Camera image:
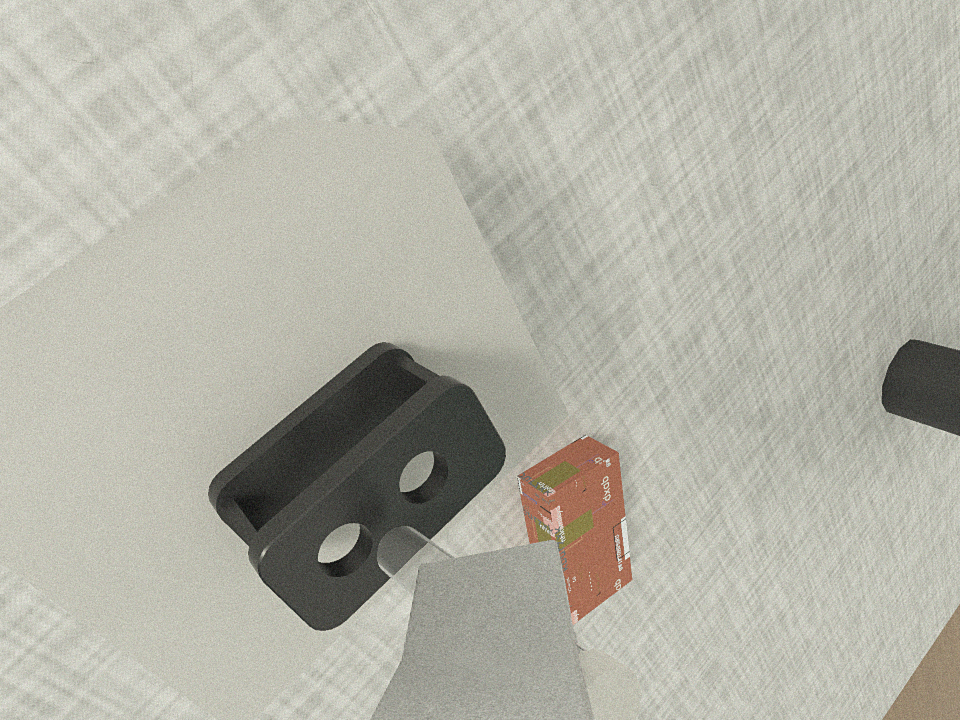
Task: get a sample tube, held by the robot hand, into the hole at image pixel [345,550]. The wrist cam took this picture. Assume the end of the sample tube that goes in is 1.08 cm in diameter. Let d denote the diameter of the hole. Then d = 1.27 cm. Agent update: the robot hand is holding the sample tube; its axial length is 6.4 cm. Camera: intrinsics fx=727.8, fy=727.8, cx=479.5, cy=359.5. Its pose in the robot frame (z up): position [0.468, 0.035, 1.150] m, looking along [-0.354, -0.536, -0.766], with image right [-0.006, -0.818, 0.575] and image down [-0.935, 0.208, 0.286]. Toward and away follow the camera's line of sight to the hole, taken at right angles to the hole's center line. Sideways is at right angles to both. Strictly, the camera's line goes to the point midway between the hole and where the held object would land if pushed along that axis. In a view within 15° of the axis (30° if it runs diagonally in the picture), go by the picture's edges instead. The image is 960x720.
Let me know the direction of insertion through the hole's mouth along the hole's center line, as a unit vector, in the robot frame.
[0.00, 0.00, -1.00]

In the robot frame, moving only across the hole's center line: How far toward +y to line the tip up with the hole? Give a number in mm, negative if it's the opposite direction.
8.8

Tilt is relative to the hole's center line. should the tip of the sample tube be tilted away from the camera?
no

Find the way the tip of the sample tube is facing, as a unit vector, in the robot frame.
[-0.15, -0.02, -0.99]

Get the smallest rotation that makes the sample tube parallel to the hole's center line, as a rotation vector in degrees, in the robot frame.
[1, -9, 0]
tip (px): (397, 548)
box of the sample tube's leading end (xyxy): [377, 526, 417, 570]
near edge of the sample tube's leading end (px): (384, 535)
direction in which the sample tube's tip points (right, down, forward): [-0.55, -0.15, 0.82]
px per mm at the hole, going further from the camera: 3.6
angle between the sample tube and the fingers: 34.4°
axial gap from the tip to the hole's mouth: 6.9 mm
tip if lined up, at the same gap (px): (360, 566)
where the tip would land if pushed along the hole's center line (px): (382, 533)
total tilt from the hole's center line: 8.8°
